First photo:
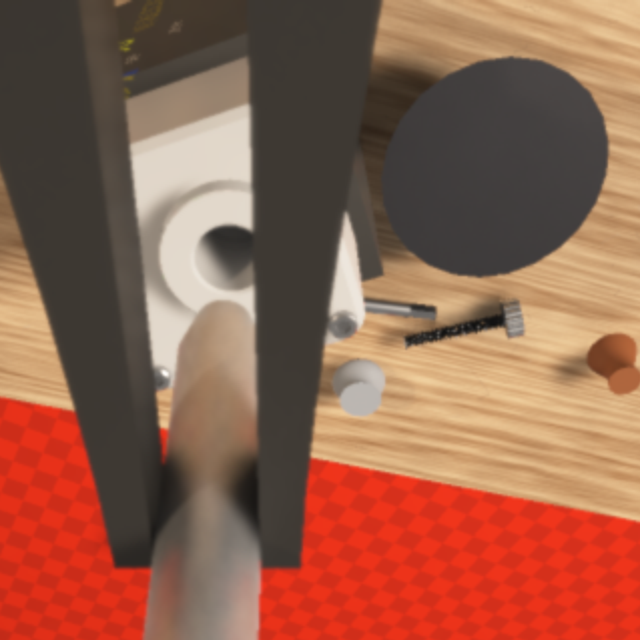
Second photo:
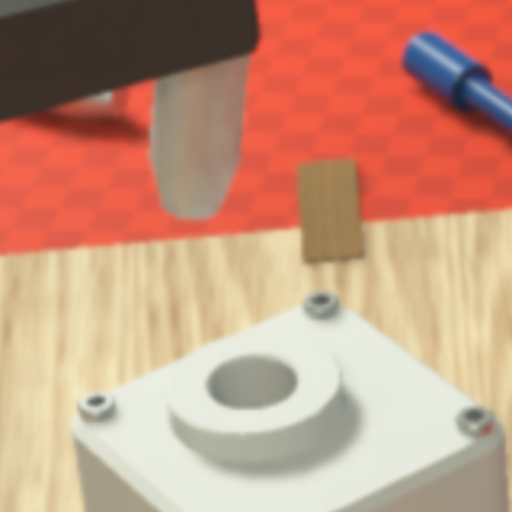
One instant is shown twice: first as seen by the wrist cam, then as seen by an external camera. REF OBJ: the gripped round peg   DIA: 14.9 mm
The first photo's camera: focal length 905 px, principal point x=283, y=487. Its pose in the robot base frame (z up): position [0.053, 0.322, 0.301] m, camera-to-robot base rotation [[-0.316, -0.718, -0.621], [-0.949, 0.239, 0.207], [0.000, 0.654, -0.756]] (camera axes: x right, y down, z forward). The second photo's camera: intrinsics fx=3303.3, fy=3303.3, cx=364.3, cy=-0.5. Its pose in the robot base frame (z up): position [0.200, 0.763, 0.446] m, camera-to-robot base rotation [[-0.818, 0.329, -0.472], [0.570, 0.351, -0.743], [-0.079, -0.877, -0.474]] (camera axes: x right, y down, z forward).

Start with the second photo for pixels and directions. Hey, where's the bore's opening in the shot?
x=253, y=381
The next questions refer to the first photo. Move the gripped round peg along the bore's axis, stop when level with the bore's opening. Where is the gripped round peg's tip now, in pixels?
x=233, y=230
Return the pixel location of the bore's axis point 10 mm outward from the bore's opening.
x=227, y=283
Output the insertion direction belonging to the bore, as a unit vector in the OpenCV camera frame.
[0.00, -0.65, 0.76]
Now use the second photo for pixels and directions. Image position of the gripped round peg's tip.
x=191, y=205
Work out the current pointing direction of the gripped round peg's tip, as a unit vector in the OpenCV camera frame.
[-0.09, 0.90, 0.44]
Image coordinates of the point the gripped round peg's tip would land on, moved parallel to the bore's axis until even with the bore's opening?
x=213, y=387
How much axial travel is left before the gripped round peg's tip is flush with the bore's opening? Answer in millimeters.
36 mm
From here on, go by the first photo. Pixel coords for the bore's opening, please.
x=230, y=260
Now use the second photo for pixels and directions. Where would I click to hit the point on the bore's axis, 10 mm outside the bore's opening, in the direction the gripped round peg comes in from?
x=247, y=332
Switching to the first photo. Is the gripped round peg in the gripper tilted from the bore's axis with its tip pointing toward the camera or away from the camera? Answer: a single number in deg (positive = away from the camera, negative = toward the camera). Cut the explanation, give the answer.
-10
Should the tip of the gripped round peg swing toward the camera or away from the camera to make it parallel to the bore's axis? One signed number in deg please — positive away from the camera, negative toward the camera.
10
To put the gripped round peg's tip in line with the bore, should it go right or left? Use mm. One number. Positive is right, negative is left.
0
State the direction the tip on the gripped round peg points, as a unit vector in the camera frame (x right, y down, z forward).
[0.01, -0.78, 0.63]
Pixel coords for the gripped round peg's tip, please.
x=224, y=321
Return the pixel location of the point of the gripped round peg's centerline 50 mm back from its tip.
x=207, y=557
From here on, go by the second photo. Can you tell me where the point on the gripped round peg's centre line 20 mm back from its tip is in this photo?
x=199, y=97
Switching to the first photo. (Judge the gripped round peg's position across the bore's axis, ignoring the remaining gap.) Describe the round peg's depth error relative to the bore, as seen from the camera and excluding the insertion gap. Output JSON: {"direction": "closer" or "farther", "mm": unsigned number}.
{"direction": "closer", "mm": 7}
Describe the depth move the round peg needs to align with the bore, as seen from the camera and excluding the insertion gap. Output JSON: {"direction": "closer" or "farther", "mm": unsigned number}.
{"direction": "farther", "mm": 7}
